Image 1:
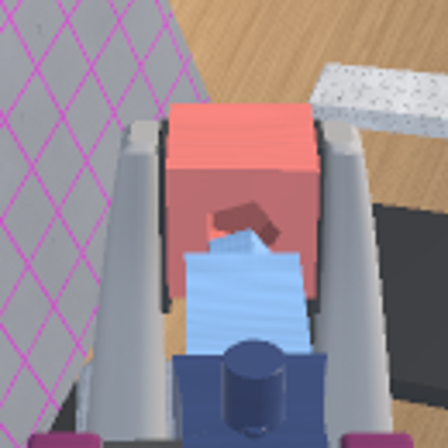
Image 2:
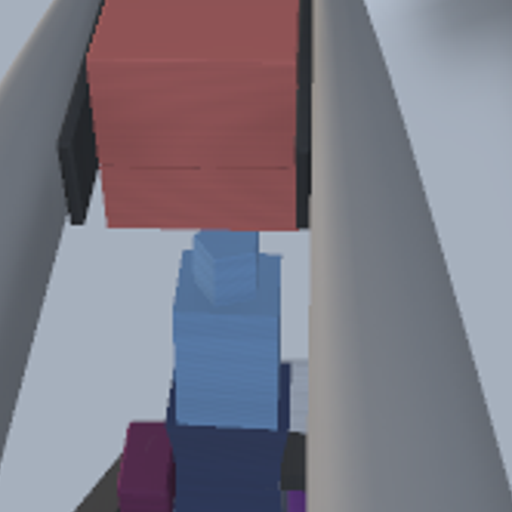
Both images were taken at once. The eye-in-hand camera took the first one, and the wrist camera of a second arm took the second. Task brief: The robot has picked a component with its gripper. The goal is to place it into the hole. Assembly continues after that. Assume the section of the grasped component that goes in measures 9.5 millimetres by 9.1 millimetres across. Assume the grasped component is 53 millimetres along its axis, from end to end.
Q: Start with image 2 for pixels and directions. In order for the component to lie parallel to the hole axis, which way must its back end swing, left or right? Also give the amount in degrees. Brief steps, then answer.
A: Tip at (228,236)
50 mm back along its center line: (231,485)
If it were straight, that would be at (241,468)
The difference has a component of 11.3 px left
At about 6.27 px/mm, that's 11.3 / 6.27 = 1.8 mm
Its back end leans asin(1.8 / 50) = 2° that way, so its tip points right
So: Right, 2 deg

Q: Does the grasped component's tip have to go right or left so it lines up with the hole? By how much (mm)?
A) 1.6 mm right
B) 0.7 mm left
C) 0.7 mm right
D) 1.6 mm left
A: D

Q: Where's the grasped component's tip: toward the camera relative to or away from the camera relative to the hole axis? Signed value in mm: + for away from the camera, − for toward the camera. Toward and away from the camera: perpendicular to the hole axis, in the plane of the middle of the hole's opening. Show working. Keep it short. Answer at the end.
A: Image 2: tip at (228,236), hole at (211,165)
Image 1: tip at (239,257), hole at (242,235)
Let g be the gap along the axis, d the offset away from image 2's camera, and s the offset to the right in image 2
s ≈ 1.6 mm
In image 2 it looks 9.8 mm out along the axis: 0.75 g - 0.66 d + 0.01 s = 9.8
In image 1 it looks 3.0 mm out along the axis: 0.49 g - 0.86 d - 0.14 s = 3.0
Solving: g = 19.5 mm, d = 7.4 mm
So: 7.4

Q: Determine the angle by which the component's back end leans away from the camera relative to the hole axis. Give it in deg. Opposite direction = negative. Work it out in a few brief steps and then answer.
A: Tip at (228,236)
50 mm back along its center line: (231,485)
If it were straight, that would be at (241,468)
The difference has a component of 16.7 px toward the camera
At about 5.93 px/mm, that's 16.7 / 5.93 = 2.8 mm
Its back end leans asin(2.8 / 50) = 3° that way, so its tip points away from the camera
So: -3

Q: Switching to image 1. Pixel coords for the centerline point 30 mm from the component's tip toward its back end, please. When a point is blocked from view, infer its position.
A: (249,396)

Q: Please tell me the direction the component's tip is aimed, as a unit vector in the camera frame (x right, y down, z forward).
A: [-0.03, -0.64, 0.77]

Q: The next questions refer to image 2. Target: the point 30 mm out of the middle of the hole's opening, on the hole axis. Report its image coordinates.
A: (222,333)

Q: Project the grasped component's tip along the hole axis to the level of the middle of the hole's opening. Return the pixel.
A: (221,127)

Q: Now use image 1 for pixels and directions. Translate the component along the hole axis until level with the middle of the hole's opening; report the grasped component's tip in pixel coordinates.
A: (237,191)
